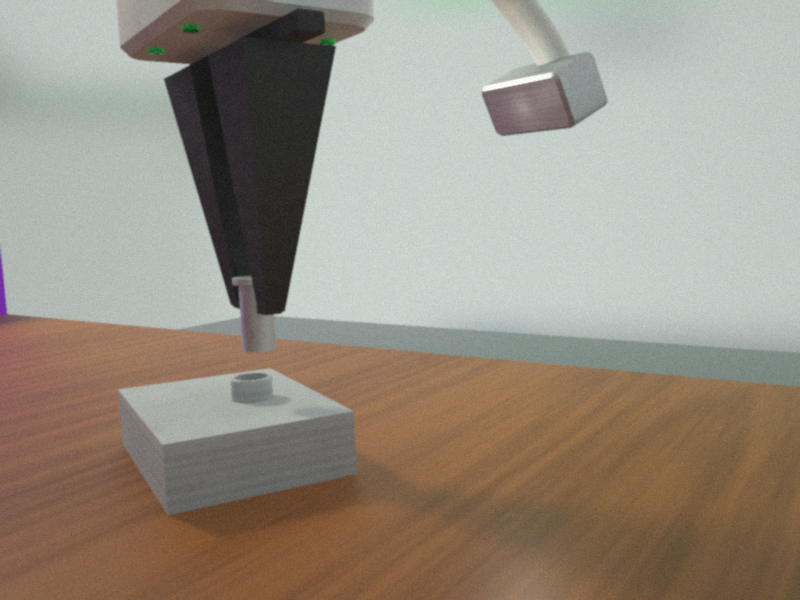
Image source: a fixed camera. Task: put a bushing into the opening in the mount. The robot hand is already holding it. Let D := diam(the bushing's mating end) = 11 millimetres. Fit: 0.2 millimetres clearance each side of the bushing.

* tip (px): (259,349)
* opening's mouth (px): (251,376)
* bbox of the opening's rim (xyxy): [234, 373, 267, 380]
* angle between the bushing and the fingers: 0 deg
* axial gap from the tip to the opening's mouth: 11 mm
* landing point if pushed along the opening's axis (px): (261,380)
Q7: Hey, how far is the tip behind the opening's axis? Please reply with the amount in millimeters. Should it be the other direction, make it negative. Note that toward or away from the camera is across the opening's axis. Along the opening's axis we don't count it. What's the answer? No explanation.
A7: -7
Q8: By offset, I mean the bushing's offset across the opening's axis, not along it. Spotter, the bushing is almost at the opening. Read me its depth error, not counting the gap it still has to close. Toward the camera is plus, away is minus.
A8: +7 mm
